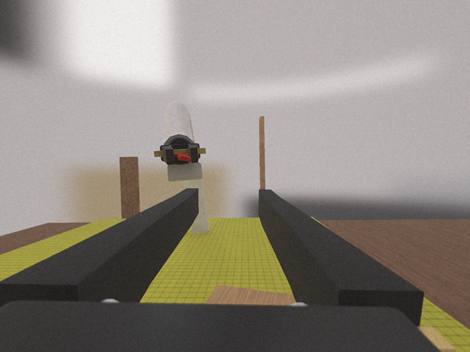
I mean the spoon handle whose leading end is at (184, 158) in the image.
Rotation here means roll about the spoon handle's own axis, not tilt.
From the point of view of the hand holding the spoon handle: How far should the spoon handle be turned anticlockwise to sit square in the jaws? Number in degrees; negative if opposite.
-12.7

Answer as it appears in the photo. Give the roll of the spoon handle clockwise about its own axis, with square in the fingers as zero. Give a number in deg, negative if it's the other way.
12.7

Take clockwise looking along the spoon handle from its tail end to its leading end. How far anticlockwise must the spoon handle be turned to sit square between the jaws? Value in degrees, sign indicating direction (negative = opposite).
-12.7
